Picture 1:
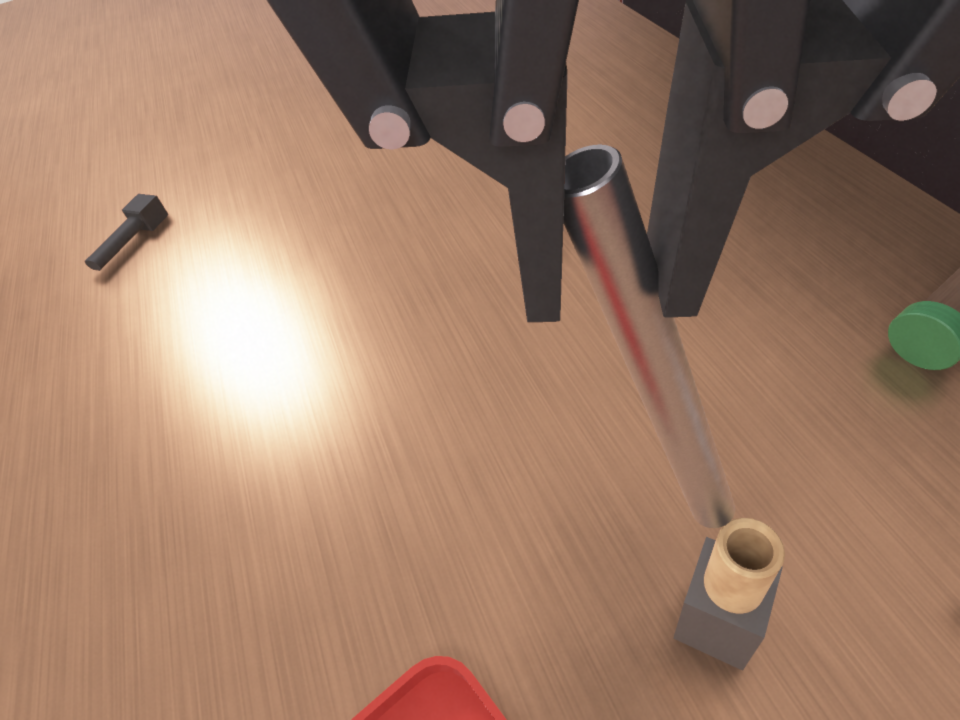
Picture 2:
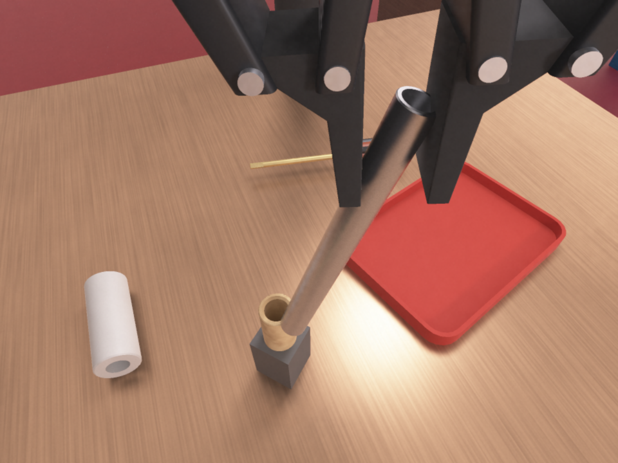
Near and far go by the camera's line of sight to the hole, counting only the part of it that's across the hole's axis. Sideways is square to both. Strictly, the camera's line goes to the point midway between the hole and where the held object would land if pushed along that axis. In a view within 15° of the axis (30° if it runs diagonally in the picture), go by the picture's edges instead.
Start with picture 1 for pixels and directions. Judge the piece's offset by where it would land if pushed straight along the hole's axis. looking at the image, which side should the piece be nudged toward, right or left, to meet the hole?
right
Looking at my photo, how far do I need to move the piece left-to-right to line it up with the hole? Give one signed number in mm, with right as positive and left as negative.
+11.2 mm
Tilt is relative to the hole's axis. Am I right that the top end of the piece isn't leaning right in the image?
Yes
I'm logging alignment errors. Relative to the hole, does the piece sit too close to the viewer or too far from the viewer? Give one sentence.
It sits too far from the viewer.
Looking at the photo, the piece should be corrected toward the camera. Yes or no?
Yes
